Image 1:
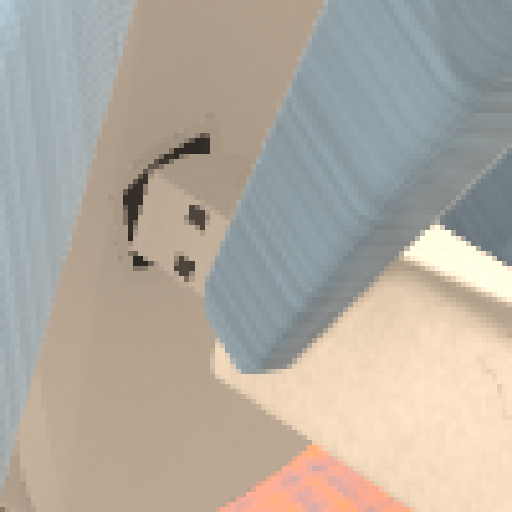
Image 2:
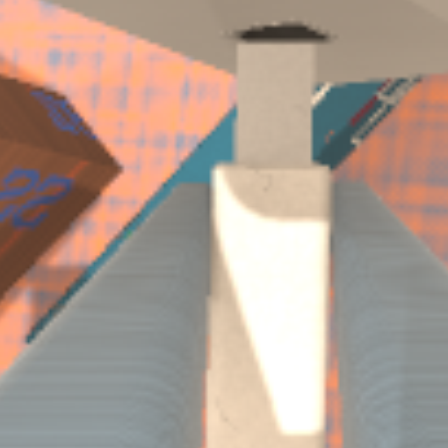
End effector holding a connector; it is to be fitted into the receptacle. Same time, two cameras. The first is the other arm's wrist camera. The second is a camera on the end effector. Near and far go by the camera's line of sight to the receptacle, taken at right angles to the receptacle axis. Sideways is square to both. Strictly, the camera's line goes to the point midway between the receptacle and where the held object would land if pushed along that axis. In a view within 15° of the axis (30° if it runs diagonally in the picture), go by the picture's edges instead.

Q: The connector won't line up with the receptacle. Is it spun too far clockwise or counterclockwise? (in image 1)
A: It's spun 25° too far clockwise.

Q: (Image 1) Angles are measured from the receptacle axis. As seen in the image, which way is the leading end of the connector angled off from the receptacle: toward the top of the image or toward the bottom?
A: top

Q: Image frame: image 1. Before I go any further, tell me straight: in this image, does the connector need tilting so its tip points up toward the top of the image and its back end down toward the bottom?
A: No
